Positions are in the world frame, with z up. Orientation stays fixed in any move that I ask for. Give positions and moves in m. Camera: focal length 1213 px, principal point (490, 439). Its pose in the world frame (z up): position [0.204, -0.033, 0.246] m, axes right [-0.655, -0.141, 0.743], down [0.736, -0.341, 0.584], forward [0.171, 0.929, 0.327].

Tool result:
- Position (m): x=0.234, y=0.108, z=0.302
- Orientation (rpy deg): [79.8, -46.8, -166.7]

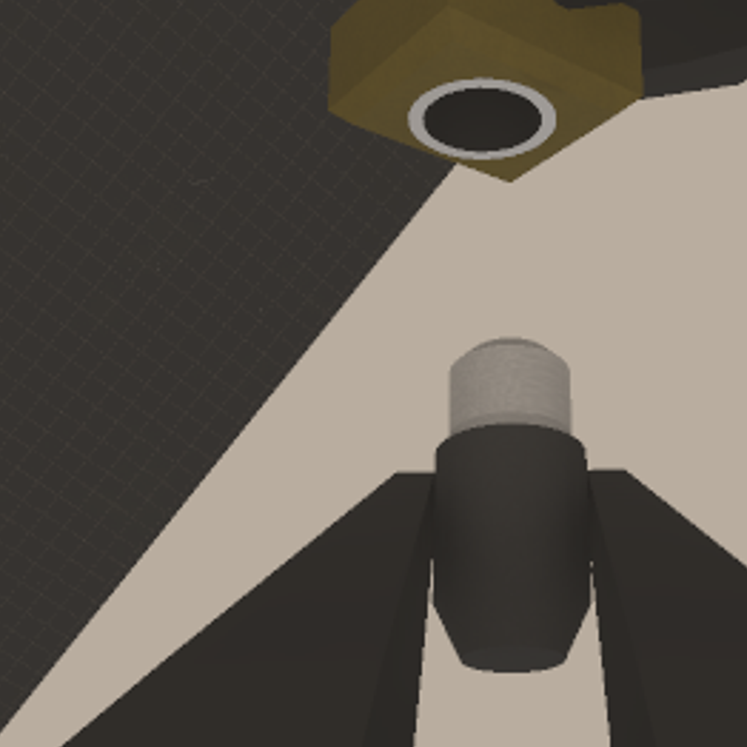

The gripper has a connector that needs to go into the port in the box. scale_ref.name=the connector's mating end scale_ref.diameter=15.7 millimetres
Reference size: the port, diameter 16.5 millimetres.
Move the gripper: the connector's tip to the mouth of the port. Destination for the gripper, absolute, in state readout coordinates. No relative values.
x=0.213, y=0.128, z=0.283
